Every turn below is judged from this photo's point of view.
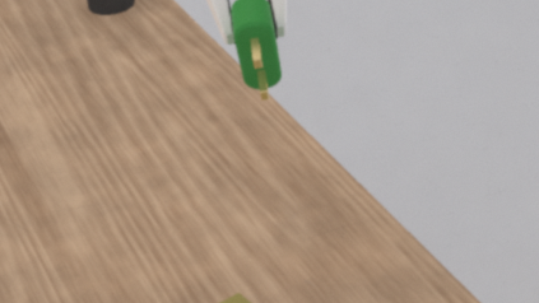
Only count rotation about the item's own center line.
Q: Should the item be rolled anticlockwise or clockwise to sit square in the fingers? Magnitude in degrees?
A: Clockwise, 4°
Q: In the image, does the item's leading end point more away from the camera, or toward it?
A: Toward
